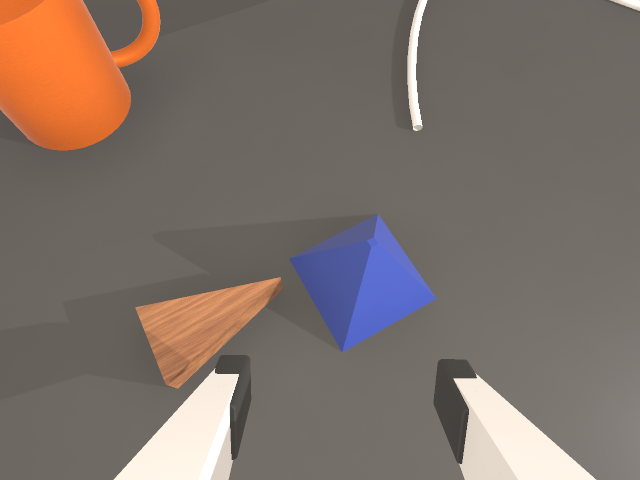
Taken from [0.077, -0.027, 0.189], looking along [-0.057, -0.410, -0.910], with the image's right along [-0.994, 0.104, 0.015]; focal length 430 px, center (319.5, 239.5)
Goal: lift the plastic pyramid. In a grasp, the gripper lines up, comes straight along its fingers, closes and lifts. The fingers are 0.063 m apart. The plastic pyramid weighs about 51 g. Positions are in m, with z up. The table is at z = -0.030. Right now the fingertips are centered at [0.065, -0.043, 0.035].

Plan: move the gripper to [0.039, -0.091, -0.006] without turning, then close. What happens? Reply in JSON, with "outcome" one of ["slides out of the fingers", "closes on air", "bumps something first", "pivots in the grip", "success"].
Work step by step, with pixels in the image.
Open fingertips: [313, 277] and [444, 280]
Their height above the table: 0.024 m
Way in: clear.
The fingers overlap it by 0.011 m from their tips.
They meet a corner or a slope.
That's too steep for friction to hold.
Answer: {"outcome": "slides out of the fingers"}

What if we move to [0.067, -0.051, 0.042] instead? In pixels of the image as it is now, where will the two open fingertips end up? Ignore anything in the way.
[240, 350] and [427, 353]

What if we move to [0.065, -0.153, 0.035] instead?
[241, 122] and [382, 125]

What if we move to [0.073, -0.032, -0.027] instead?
[252, 419] and [387, 422]
